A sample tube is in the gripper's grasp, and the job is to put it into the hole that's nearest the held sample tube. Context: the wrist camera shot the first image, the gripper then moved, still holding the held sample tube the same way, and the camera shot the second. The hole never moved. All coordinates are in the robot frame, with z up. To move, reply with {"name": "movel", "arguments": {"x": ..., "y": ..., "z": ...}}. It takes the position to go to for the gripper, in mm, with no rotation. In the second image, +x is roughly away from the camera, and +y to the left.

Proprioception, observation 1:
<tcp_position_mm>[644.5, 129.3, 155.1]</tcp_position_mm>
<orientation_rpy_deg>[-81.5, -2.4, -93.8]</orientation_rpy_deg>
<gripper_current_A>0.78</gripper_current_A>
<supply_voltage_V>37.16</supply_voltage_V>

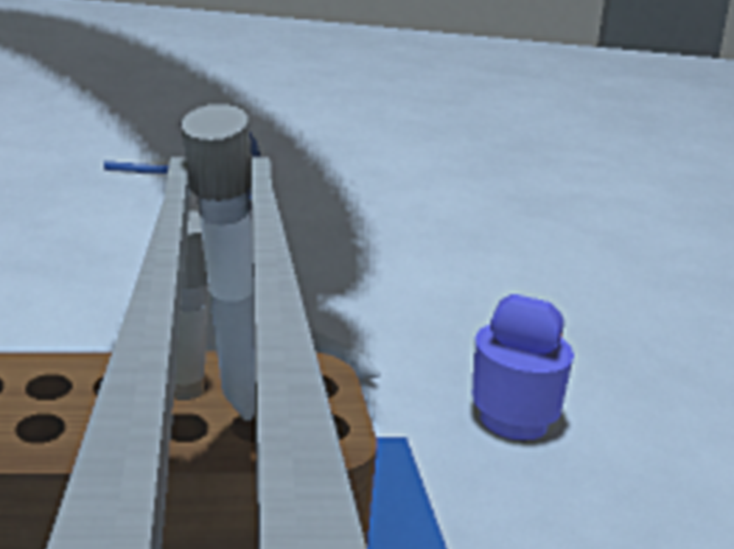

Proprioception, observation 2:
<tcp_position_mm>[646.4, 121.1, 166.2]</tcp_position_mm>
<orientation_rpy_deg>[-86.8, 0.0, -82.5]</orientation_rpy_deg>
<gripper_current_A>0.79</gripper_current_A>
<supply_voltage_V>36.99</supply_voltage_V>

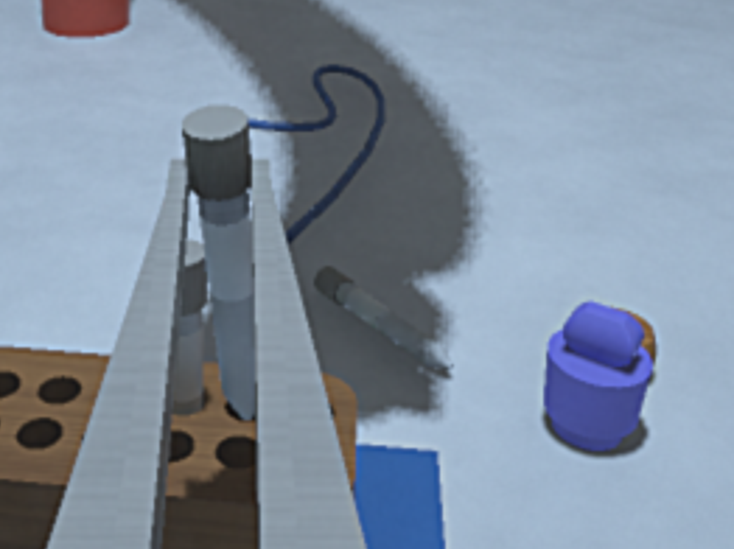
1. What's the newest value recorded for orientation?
[-86.8, 0.0, -82.5]
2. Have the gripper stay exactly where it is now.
{"name": "movel", "arguments": {"x": 646.4, "y": 121.1, "z": 166.2}}
